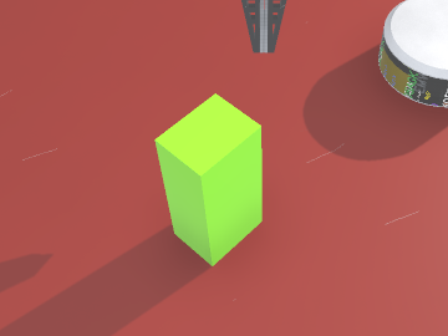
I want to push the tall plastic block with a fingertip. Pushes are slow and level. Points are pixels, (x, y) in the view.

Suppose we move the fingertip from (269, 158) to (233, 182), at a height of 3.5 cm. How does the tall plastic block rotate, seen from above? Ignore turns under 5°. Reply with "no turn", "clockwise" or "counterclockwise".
no turn
